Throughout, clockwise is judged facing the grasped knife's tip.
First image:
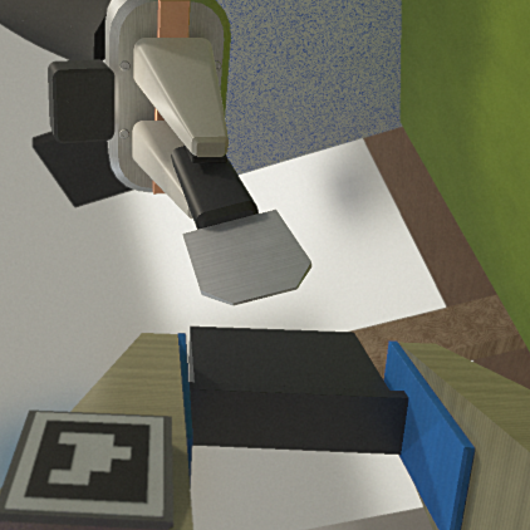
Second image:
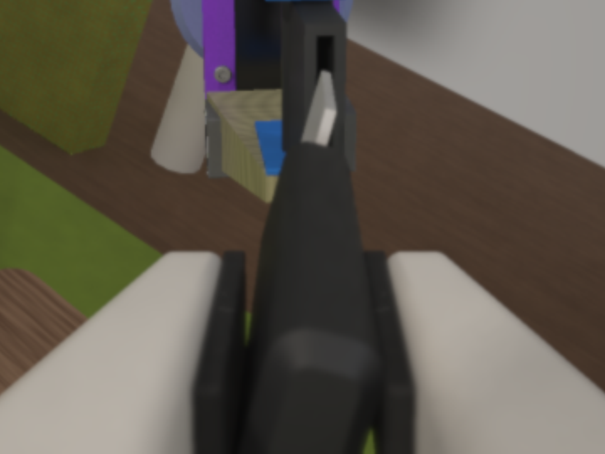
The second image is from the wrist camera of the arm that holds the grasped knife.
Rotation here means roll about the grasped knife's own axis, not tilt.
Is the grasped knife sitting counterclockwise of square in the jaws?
Yes

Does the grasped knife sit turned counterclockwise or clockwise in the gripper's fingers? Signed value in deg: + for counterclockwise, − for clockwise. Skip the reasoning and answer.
15
